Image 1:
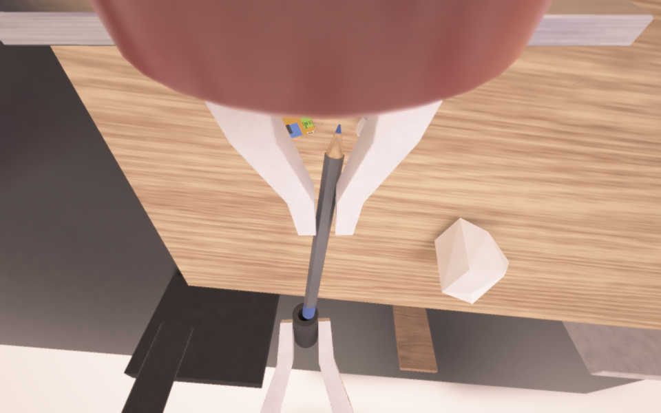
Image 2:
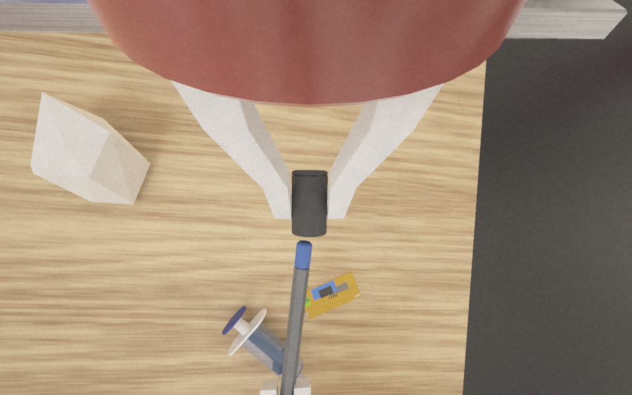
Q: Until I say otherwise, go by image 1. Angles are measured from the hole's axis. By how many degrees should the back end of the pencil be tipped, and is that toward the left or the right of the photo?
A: 6°, toward the left.

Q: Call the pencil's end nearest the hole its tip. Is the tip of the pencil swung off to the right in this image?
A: No.

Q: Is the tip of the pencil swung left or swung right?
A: It's swung left.

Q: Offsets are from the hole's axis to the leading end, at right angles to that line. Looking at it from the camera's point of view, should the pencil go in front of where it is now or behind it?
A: behind

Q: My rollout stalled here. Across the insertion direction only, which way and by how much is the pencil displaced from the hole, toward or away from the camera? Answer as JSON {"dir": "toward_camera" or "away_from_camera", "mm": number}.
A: {"dir": "toward_camera", "mm": 3}

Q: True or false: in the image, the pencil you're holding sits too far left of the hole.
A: False
